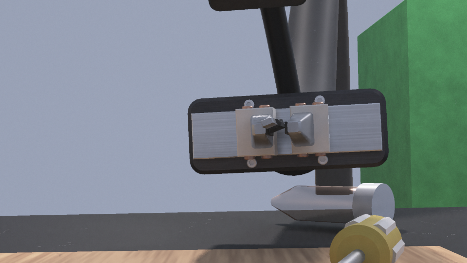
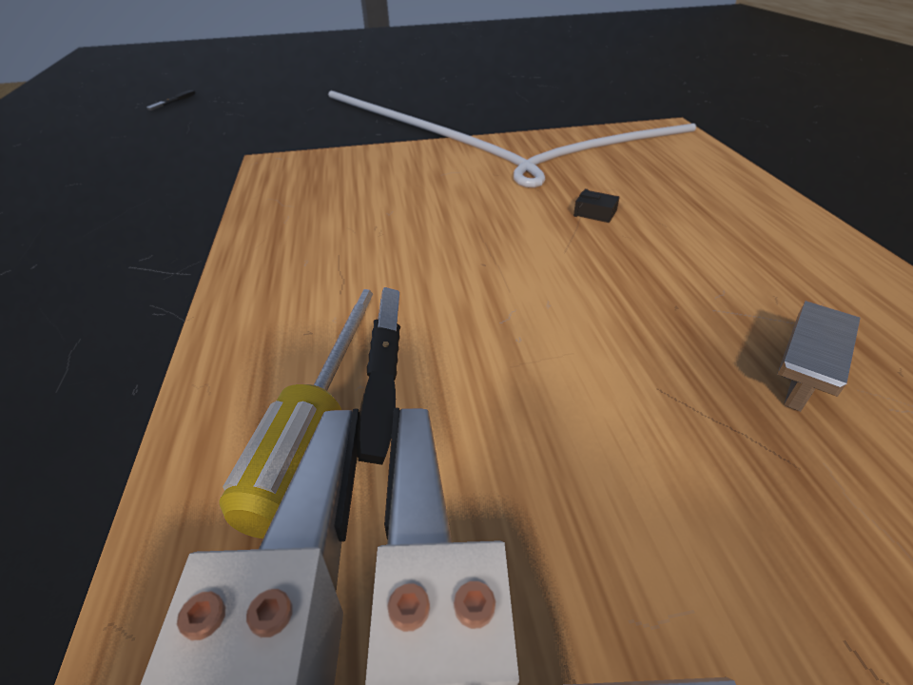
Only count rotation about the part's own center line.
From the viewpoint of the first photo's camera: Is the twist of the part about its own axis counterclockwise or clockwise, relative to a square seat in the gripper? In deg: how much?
Counterclockwise, 18.6°
